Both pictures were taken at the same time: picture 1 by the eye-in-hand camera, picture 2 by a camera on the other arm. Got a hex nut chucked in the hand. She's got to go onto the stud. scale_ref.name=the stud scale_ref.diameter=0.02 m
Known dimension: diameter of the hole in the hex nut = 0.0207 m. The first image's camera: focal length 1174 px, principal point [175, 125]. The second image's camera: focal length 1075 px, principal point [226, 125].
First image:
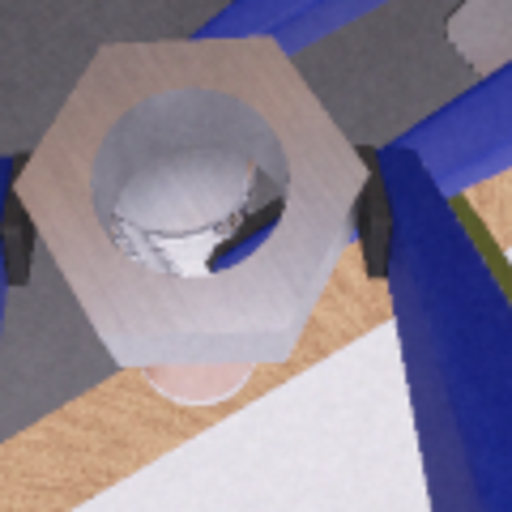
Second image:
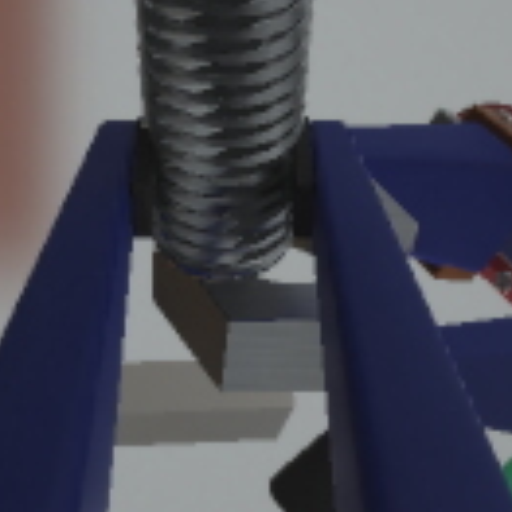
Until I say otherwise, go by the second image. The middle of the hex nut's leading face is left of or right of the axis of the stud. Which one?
Right
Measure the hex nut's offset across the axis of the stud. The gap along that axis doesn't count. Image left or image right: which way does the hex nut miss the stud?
Image right
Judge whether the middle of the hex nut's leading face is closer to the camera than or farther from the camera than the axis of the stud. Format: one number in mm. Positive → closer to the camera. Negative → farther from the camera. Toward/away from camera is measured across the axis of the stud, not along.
-3.0
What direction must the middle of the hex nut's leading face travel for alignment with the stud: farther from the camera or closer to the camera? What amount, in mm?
Closer, 3.0 mm
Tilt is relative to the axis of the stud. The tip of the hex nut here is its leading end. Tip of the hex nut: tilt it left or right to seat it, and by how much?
Left by 3°
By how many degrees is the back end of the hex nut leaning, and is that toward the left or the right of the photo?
3°, toward the left.
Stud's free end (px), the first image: [174, 159]
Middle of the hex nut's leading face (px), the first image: [199, 227]
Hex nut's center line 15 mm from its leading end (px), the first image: [190, 185]
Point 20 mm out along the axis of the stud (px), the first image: [166, 100]
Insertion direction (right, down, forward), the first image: [0.04, 0.34, 0.94]
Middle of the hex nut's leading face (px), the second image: [288, 224]
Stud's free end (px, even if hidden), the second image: [222, 228]
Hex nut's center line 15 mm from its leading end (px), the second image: [277, 290]
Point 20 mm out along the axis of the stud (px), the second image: [221, 317]
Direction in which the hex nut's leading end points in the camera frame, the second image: [0.07, -0.72, -0.69]
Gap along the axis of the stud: 1.9 mm
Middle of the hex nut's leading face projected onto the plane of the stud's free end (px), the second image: [289, 214]
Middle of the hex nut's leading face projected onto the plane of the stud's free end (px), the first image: [199, 231]
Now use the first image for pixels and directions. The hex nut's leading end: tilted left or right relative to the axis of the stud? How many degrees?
Right, 2 degrees
